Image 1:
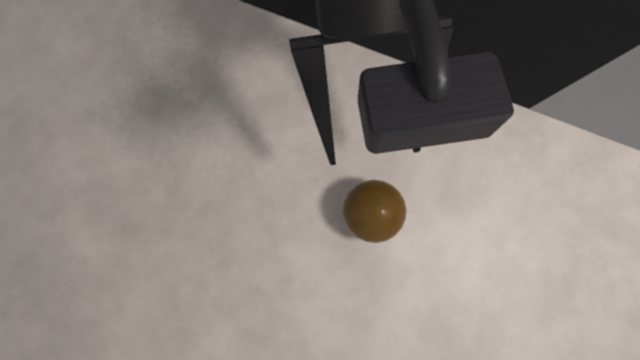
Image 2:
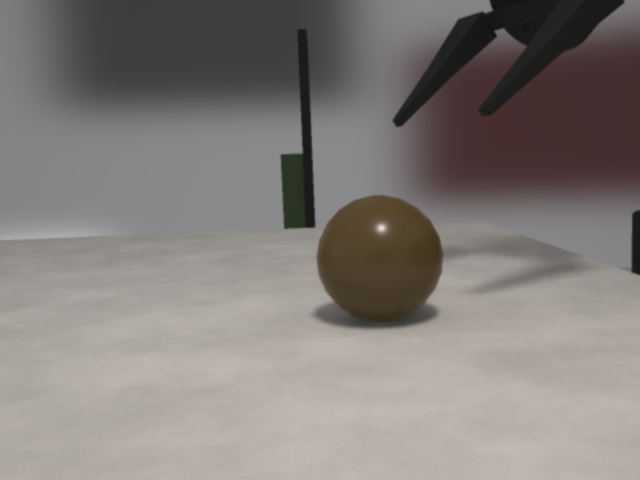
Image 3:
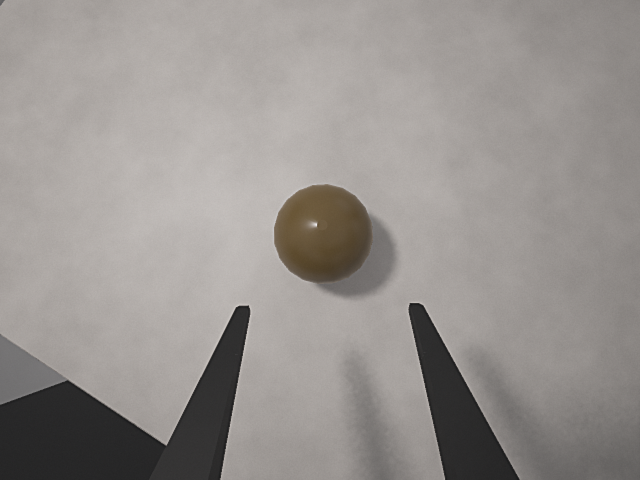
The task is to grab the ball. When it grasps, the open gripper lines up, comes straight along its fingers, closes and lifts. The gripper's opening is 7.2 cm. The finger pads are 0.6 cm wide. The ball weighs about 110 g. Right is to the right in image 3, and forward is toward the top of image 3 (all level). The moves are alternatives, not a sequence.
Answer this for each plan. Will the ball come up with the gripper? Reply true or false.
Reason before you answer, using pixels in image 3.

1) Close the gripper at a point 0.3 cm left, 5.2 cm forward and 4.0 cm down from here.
Open fingertips: (264, 214) and (384, 212)
Their height above the table: 7.2 cm
Way in: clear.
Between the pads: nothing. They close 0.1 cm to the side of it.
Answer: false

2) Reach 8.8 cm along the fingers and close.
Open fingertips: (272, 197) and (382, 195)
Their height above the table: 5.5 cm
Way in: clear.
The fingers overlap it by 2.6 cm from their tips.
They meet a corner or a slope.
That's too steep for friction to hold.
Answer: false
